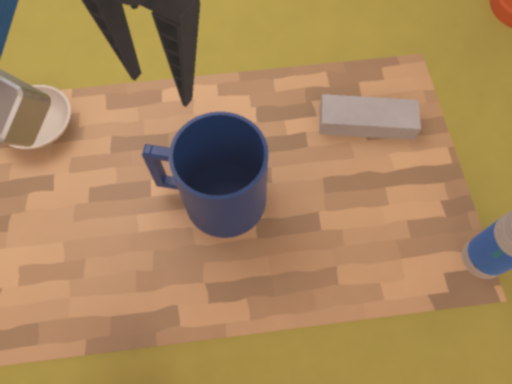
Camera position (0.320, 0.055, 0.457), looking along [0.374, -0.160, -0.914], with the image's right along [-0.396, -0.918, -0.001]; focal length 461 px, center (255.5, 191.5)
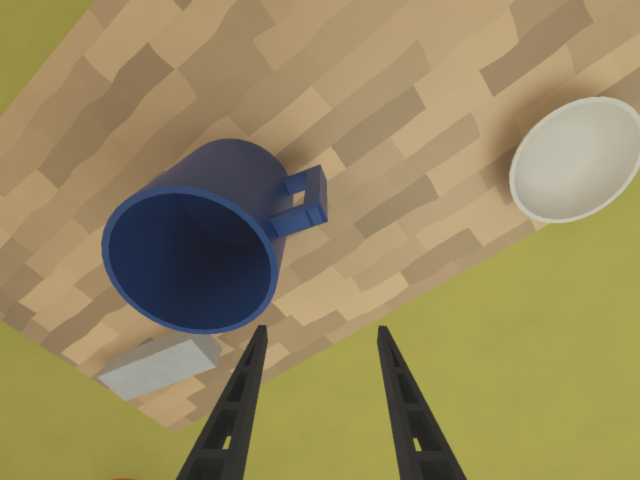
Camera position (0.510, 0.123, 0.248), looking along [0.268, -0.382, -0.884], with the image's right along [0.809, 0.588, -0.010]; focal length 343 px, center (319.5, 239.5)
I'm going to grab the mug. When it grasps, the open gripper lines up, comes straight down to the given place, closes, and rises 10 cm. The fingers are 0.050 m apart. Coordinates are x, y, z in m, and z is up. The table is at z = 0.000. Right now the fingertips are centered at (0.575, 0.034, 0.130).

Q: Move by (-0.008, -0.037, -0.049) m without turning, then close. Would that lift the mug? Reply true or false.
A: false
